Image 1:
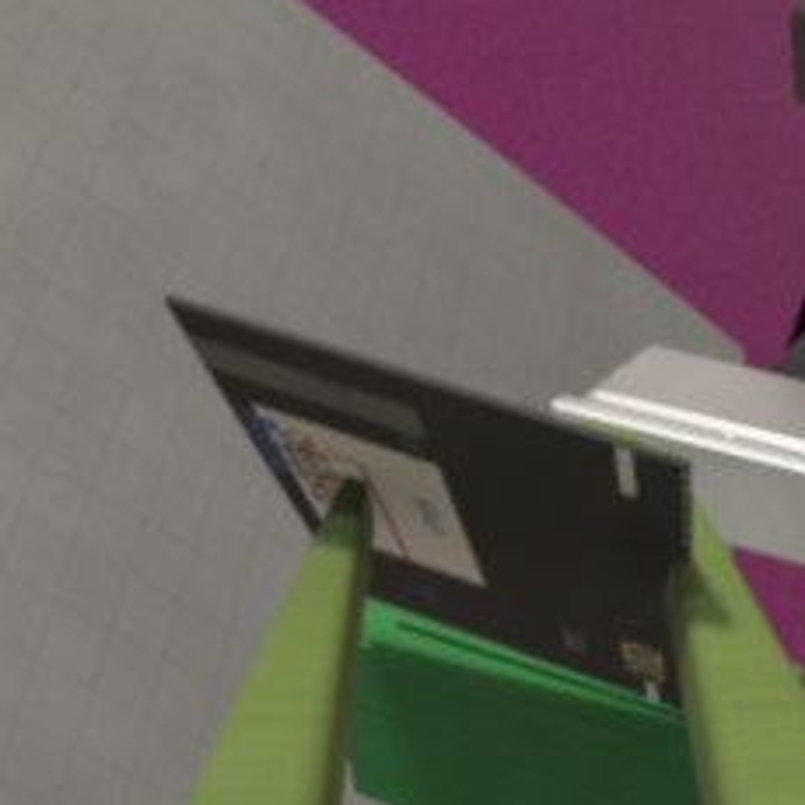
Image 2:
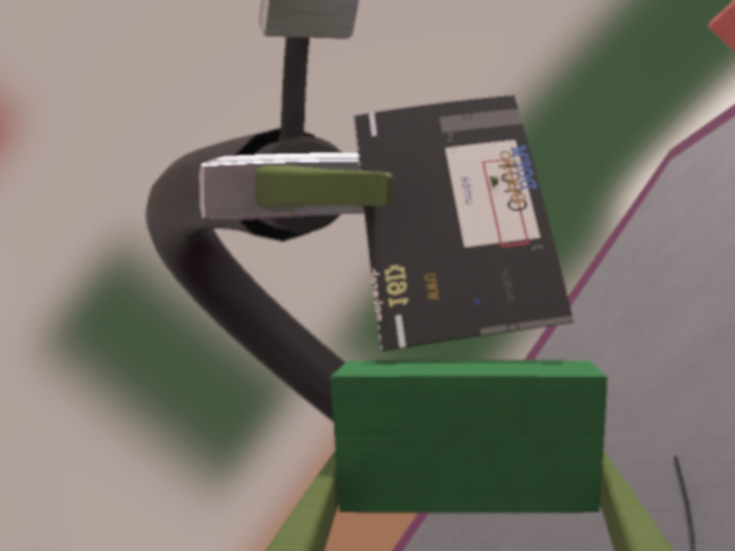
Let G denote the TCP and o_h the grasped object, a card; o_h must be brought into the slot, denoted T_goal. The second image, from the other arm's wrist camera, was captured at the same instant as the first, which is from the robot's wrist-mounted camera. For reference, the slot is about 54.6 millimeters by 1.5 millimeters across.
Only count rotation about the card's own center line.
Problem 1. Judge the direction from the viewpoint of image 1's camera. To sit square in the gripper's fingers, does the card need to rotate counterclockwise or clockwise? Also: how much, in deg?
Counterclockwise, 23.7°
